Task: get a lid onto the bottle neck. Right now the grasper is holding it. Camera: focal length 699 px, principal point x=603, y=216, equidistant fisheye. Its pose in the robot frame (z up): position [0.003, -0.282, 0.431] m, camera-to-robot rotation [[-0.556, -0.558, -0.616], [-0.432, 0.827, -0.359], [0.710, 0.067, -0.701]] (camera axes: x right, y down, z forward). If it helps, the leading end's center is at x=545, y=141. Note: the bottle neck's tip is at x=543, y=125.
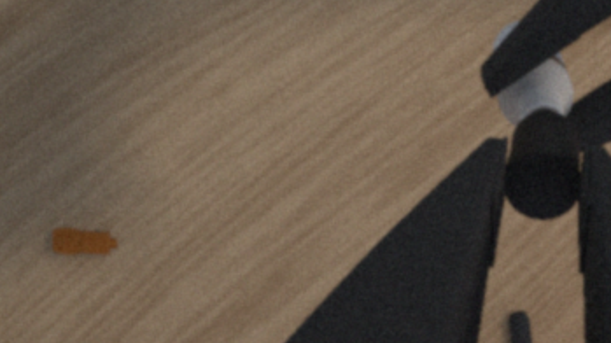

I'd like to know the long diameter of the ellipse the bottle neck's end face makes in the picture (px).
46

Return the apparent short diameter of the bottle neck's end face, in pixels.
42

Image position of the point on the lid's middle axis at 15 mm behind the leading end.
x=543, y=167

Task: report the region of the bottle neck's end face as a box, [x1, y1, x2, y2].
[520, 104, 566, 146]

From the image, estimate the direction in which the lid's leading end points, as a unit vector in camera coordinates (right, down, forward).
[-0.04, -0.51, 0.86]

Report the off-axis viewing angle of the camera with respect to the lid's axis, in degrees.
24

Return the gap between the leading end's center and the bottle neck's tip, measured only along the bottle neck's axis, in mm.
6.2

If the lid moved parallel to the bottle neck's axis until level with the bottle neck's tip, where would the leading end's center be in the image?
x=543, y=132

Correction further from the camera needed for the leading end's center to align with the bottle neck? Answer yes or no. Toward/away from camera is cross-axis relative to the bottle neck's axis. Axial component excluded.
no

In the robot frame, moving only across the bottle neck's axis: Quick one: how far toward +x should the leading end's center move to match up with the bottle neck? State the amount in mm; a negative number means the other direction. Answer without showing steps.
1.6

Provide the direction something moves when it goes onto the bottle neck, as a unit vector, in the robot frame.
[-0.13, -0.65, -0.75]

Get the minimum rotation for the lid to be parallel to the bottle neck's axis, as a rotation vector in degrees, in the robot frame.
[6, -5, 3]

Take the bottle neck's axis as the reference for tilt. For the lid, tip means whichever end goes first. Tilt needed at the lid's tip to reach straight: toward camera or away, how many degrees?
Toward, 3°

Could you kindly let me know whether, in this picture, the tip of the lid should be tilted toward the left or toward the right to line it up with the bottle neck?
The tip should be tilted toward the left.

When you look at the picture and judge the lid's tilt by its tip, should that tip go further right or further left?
The tip should go further left.
